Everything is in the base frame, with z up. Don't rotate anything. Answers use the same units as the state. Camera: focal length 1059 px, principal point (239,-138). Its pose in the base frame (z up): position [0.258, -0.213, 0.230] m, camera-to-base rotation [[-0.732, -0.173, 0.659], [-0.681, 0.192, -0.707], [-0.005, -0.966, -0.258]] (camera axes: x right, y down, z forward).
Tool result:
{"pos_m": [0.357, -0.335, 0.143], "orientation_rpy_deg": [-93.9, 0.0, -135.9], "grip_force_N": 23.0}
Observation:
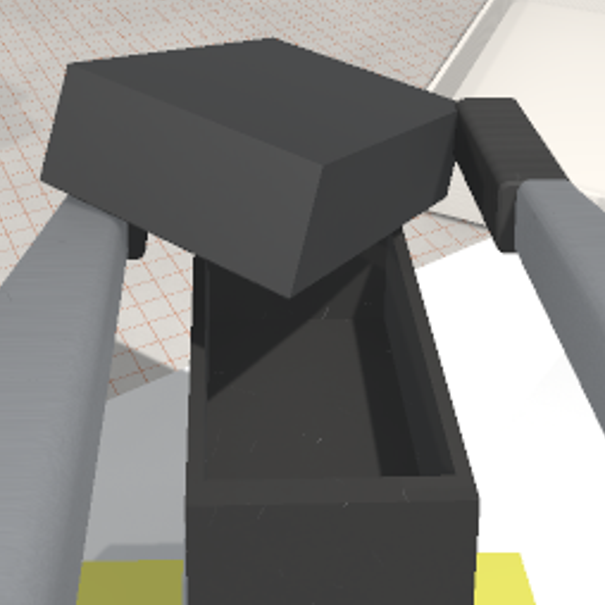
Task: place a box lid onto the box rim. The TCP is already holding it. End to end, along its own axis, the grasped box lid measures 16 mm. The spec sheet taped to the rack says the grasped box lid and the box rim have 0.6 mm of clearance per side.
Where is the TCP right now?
[0.357, -0.335, 0.143]
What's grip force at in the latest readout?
23.0 N
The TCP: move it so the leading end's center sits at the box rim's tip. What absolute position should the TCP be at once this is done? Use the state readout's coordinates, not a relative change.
[0.342, -0.328, 0.131]
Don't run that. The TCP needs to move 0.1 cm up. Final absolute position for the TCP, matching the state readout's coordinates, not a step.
[0.357, -0.335, 0.144]
